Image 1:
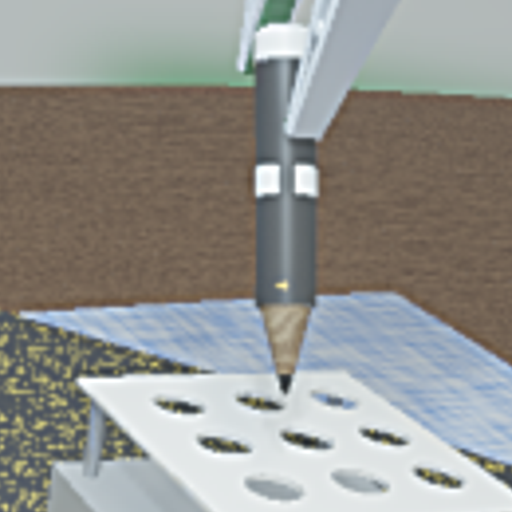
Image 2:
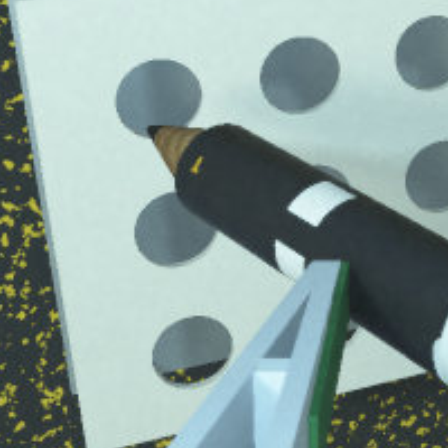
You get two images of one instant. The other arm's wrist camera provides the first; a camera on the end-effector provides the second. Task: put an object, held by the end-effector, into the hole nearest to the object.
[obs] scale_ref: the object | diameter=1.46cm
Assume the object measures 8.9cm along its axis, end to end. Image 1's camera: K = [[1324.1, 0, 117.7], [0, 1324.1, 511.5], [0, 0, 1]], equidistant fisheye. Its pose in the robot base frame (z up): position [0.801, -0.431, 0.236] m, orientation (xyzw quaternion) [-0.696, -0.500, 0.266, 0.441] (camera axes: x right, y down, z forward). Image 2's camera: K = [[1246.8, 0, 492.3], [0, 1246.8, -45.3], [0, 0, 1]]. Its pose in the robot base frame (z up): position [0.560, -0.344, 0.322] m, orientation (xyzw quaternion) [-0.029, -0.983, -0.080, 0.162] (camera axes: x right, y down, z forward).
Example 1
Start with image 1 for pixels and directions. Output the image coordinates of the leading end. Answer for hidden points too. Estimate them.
(285, 395)

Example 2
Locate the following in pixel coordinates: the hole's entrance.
(274, 487)

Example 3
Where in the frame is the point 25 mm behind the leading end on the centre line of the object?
(285, 290)

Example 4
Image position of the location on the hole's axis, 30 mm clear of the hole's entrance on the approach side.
(297, 374)

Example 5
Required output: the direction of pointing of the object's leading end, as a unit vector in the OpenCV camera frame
[-0.01, 1.00, 0.06]

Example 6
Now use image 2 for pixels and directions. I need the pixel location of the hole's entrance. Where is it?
(159, 99)

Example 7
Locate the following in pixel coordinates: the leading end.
(150, 129)

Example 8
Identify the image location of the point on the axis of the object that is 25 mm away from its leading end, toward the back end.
(232, 178)

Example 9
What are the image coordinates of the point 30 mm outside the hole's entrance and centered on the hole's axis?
(174, 160)

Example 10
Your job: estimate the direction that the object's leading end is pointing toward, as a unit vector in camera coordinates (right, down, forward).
[-0.68, -0.20, 0.70]

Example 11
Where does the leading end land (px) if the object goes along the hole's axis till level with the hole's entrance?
(140, 79)

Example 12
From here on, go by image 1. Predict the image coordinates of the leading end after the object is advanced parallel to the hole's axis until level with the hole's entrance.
(265, 493)

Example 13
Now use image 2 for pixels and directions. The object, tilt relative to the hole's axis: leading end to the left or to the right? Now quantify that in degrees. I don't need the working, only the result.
Left, 23°

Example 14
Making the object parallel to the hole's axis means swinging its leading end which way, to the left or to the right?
Right

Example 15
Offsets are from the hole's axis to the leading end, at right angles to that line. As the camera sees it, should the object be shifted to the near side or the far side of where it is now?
the far side

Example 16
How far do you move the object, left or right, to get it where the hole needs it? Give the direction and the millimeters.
2.5 mm right

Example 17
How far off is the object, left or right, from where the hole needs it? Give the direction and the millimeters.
2.5 mm left

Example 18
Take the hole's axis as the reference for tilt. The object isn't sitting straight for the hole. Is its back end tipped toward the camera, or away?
Away

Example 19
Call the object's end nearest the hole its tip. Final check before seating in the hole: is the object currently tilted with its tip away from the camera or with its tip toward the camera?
It is tilted with its tip 5° toward the camera.

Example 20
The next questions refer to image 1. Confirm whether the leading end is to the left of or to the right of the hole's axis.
Left
